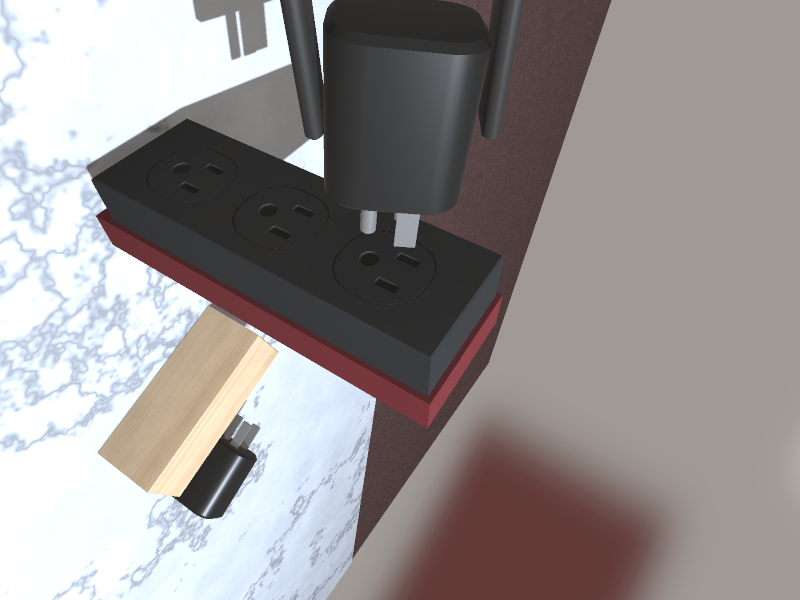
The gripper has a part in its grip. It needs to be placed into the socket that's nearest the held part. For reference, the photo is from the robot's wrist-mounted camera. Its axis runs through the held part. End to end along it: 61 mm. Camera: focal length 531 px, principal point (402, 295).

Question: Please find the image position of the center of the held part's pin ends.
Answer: (387, 231)
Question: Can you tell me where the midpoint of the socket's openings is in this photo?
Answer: (384, 265)
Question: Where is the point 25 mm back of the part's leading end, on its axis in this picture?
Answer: (394, 159)
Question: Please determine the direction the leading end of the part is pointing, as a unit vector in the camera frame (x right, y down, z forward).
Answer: [-0.10, 0.69, 0.71]
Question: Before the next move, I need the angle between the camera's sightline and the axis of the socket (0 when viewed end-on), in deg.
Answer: 42
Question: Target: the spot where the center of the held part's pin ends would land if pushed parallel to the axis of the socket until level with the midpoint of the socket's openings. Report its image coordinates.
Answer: (387, 262)
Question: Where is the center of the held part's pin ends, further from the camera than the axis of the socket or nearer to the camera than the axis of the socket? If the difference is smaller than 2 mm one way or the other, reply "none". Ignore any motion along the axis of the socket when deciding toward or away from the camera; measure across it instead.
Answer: none
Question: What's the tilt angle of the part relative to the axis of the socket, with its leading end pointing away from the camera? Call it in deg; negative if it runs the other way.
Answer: -5
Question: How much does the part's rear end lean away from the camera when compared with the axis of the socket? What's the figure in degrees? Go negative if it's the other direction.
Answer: +5
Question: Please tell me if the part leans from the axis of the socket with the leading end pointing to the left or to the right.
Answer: left
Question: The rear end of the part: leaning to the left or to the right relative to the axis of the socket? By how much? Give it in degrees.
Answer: 5° right
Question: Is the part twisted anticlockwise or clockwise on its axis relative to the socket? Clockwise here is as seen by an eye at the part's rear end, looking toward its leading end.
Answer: anticlockwise
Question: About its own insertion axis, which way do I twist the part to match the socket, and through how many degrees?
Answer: Clockwise, through 33 degrees.
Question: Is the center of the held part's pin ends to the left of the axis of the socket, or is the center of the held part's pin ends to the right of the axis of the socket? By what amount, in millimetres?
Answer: 1.1 mm right
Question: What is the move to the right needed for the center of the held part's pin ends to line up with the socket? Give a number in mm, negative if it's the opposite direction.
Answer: -1.1
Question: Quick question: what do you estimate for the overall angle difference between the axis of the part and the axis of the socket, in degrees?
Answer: 7
